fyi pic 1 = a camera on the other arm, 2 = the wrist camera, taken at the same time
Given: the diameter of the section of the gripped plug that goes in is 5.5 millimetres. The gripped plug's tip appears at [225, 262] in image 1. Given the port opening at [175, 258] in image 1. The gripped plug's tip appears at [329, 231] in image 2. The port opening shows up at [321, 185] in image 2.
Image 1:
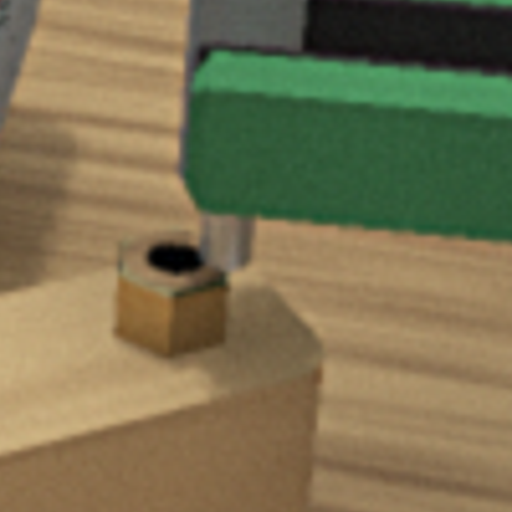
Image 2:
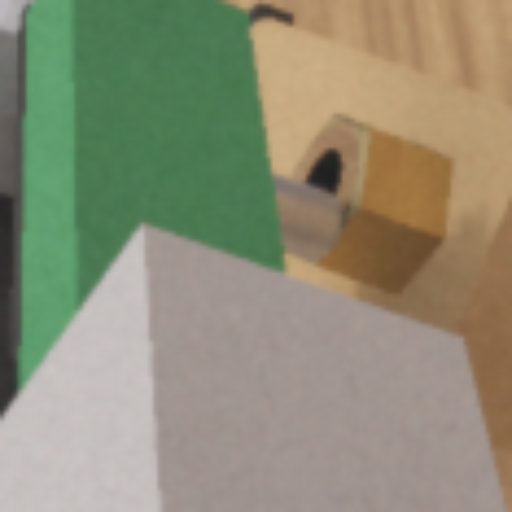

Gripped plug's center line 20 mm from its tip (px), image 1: [239, 96]
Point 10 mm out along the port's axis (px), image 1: [180, 177]
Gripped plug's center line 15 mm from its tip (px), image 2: [155, 167]
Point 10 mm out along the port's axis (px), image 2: [210, 144]
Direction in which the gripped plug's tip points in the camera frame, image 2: [0.90, 0.35, 0.25]
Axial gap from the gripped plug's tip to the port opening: 0.2 mm
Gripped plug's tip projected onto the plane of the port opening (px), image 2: [330, 231]
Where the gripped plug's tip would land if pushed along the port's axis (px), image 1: [225, 263]

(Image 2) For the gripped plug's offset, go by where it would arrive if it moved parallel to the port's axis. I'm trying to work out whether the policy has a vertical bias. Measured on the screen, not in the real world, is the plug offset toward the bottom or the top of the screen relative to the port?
Bottom

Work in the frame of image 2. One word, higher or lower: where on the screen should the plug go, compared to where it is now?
higher

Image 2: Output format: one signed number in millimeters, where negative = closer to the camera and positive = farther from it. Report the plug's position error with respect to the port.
-4.2

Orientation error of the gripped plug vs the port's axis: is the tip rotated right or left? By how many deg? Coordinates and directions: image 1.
0 degrees
